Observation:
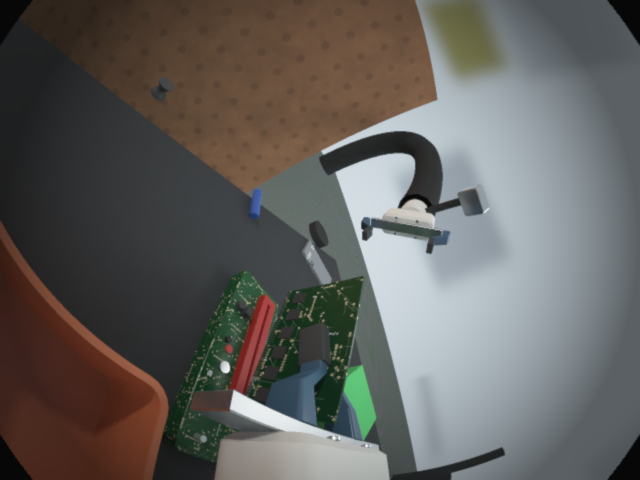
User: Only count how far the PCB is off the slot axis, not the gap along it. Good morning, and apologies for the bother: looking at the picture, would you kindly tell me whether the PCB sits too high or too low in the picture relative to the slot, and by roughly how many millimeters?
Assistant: Too high, by 4.6 mm
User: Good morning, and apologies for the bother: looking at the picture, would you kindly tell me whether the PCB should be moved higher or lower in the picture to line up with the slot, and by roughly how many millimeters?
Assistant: Lower, by 4.6 mm
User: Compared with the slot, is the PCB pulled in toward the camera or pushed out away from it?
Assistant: Pulled in
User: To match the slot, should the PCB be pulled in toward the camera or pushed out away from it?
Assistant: Pushed out
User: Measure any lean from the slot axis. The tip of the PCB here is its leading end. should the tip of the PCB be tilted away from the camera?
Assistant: no
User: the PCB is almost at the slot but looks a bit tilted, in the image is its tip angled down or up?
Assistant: its tip is angled up.
